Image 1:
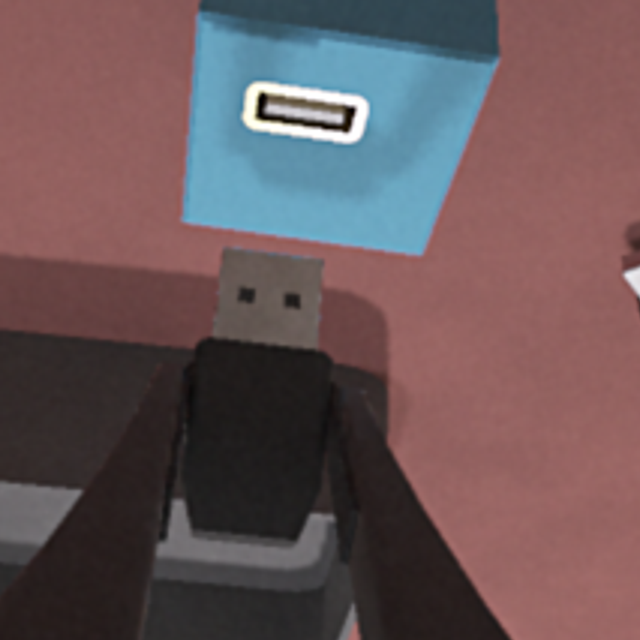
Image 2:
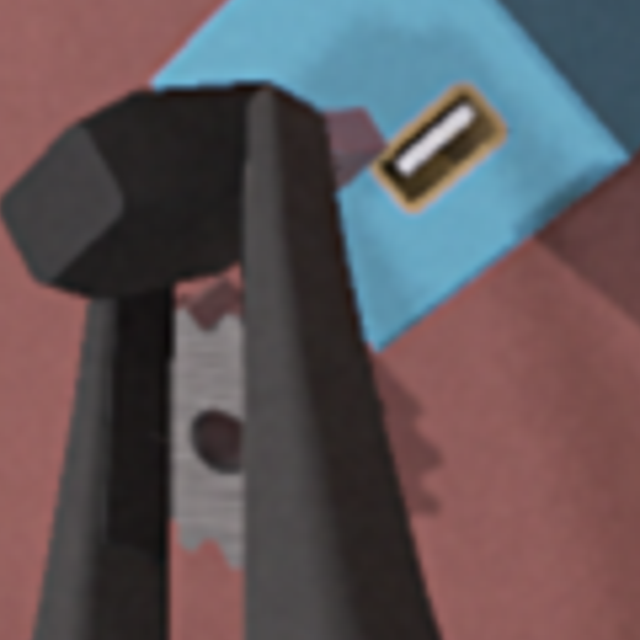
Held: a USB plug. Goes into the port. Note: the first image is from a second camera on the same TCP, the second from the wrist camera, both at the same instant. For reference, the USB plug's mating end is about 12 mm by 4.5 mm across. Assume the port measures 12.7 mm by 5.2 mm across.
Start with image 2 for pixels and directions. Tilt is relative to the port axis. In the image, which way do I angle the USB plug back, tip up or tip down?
Tip up

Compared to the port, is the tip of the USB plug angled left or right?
Right.

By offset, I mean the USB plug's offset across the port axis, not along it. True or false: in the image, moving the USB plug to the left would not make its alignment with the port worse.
False

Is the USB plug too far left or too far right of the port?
left

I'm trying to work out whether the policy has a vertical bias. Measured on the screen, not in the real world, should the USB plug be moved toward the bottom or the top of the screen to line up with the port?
Bottom

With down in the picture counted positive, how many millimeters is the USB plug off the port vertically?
-4.6 mm

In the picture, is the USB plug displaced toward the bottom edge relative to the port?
No
